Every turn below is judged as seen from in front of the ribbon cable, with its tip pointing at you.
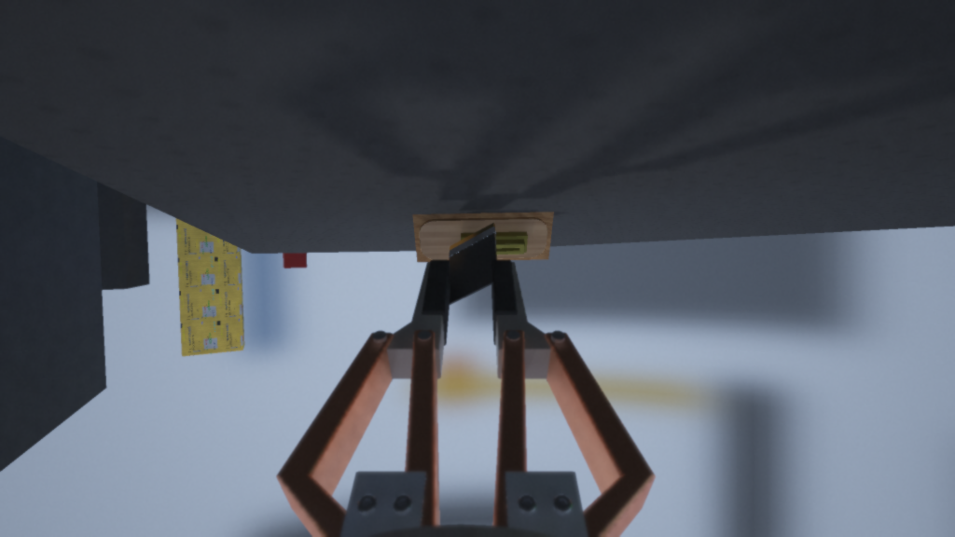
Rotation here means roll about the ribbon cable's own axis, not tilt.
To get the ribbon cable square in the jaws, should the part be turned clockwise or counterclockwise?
counterclockwise
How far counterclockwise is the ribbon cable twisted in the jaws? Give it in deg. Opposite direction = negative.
-32
